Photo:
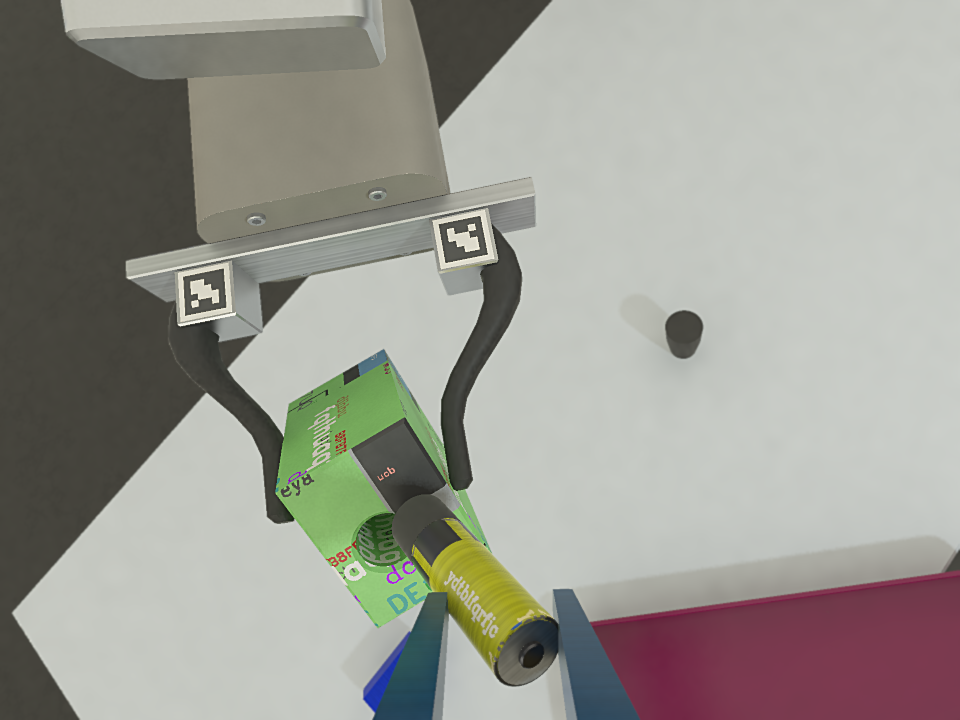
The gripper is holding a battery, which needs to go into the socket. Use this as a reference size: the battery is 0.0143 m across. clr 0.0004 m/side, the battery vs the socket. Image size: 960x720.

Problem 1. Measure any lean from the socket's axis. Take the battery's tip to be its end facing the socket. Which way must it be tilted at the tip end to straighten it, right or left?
right
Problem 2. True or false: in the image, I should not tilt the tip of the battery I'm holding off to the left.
True
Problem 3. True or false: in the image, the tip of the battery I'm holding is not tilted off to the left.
False
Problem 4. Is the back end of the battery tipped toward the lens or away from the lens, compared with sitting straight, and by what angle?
Away from the lens, 3°
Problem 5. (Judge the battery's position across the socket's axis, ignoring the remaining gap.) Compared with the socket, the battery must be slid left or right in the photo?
Left
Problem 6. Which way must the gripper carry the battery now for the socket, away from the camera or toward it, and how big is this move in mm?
Away from the camera, 7 mm.
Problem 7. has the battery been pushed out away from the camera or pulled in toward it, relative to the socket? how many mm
pulled in toward the camera, 7 mm
